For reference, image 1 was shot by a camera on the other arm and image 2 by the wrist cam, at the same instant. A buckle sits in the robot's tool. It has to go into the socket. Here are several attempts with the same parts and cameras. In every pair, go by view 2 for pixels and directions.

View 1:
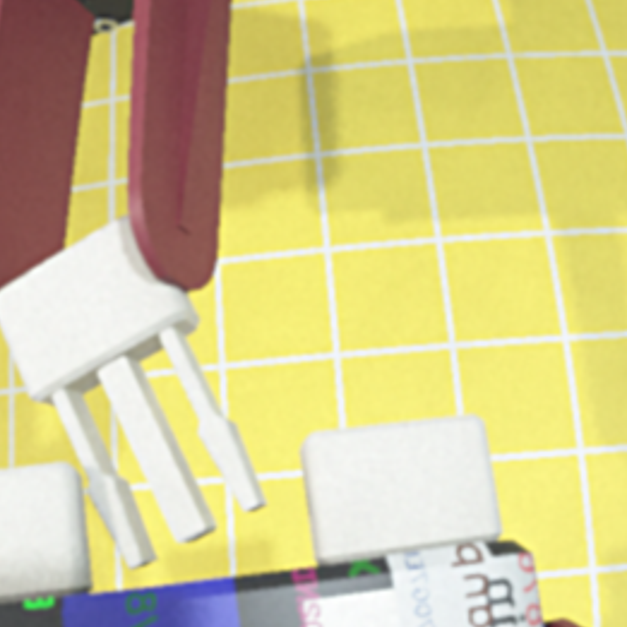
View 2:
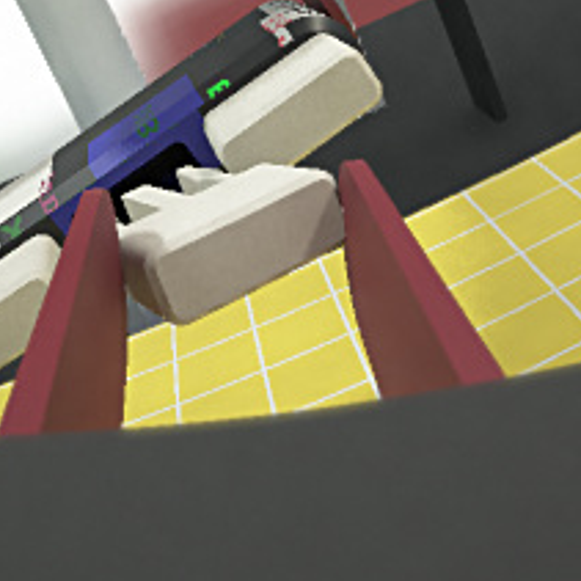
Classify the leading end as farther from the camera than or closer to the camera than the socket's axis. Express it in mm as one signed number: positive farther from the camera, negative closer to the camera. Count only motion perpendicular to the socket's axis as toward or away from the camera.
0.2

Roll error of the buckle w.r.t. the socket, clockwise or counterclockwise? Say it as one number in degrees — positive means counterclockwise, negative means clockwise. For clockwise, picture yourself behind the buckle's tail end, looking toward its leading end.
-16.0

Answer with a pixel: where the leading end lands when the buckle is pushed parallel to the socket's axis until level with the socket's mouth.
[138, 199]

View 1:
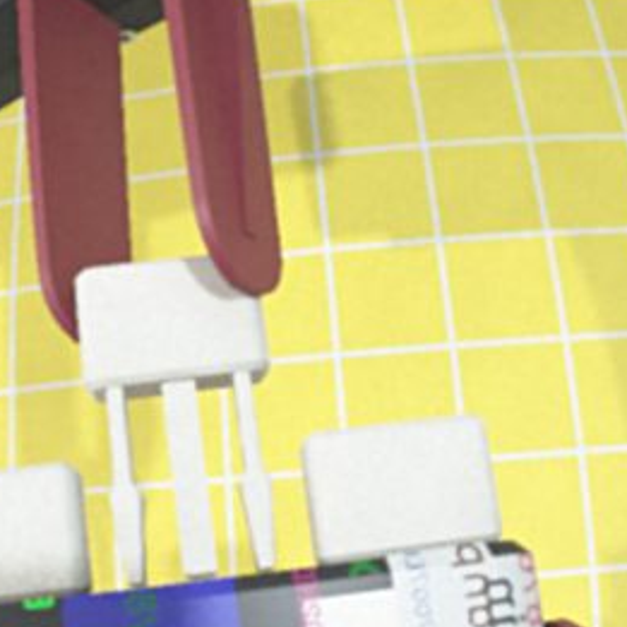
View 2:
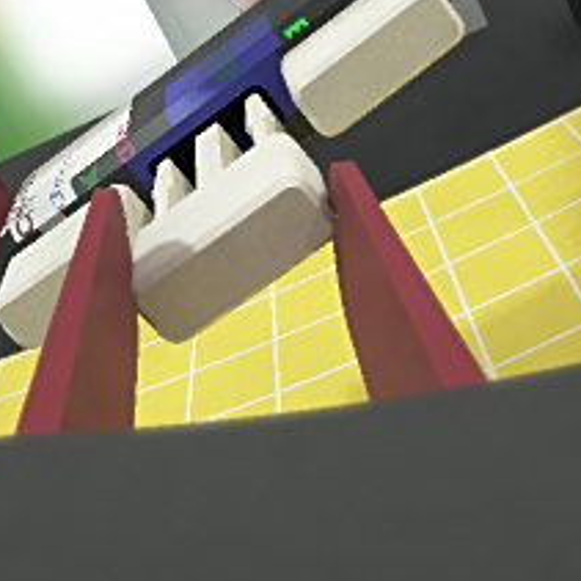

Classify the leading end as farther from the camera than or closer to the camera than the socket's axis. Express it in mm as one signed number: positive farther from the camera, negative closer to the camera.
0.2

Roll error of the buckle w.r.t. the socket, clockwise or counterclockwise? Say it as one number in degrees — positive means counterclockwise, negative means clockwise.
0.0

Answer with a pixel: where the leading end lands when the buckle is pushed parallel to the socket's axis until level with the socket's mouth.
[219, 144]

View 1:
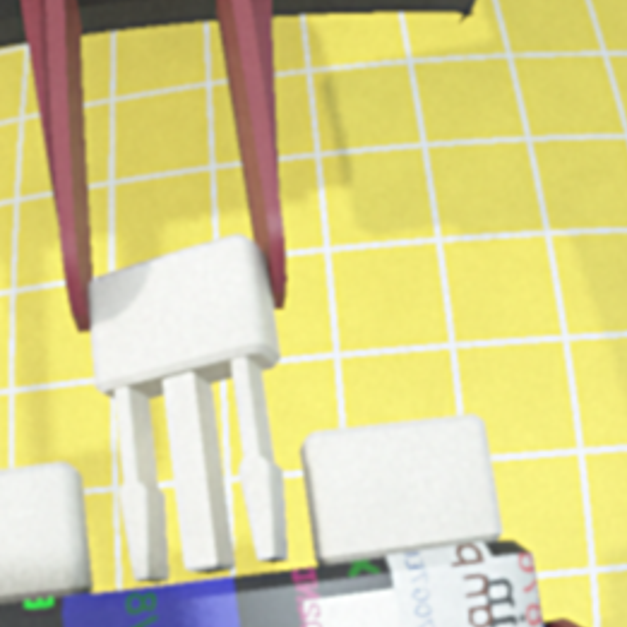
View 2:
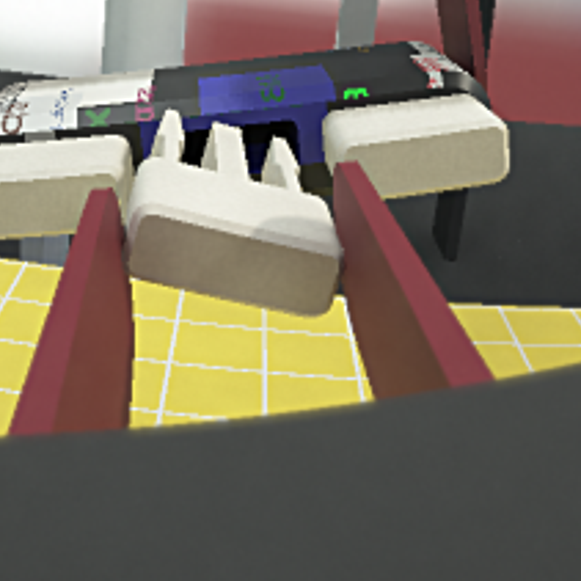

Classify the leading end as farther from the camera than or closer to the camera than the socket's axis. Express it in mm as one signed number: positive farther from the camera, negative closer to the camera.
-1.6

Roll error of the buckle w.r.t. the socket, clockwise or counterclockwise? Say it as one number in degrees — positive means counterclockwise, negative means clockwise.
-21.7

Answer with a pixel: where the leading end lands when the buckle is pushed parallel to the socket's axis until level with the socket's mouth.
[220, 142]

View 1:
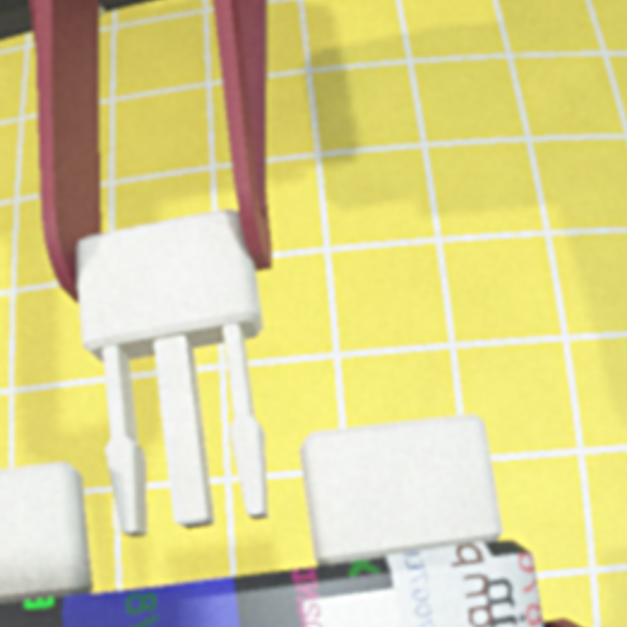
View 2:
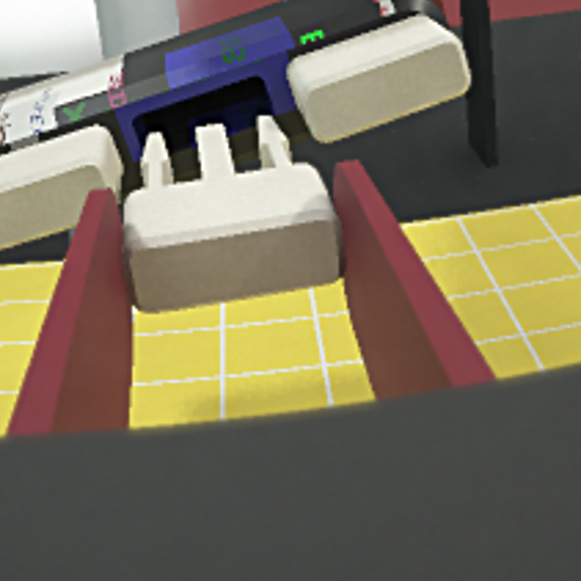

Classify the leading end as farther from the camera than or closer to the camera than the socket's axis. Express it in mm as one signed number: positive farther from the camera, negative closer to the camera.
2.3

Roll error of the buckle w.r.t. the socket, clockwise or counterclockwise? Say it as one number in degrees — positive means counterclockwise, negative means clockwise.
-9.9

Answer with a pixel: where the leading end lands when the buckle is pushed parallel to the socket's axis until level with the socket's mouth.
[209, 130]

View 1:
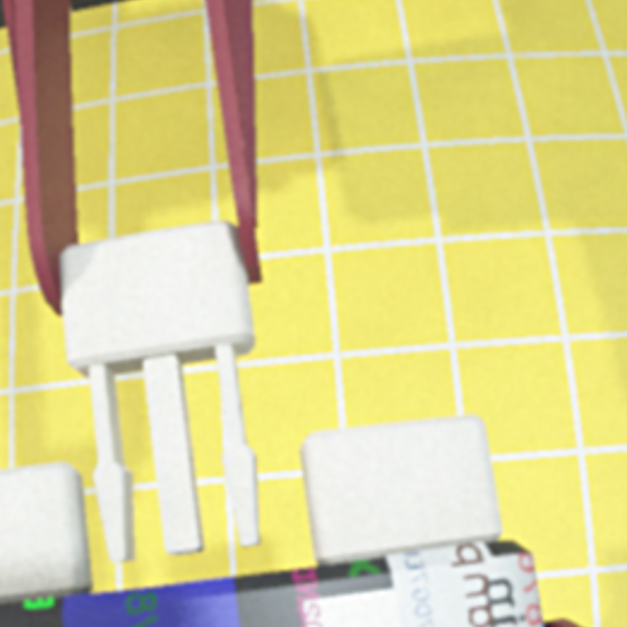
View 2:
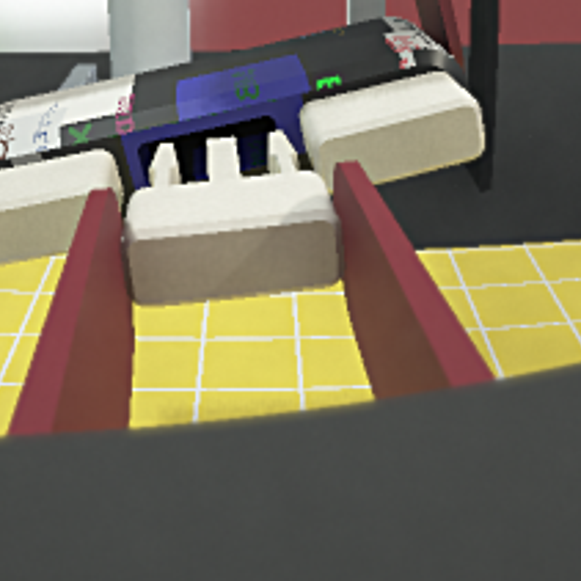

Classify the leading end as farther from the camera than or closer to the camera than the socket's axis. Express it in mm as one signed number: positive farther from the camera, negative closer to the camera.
-0.3

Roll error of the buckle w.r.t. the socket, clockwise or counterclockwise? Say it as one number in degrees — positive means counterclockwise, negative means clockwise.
-6.9

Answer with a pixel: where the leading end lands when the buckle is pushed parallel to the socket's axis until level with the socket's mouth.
[222, 150]
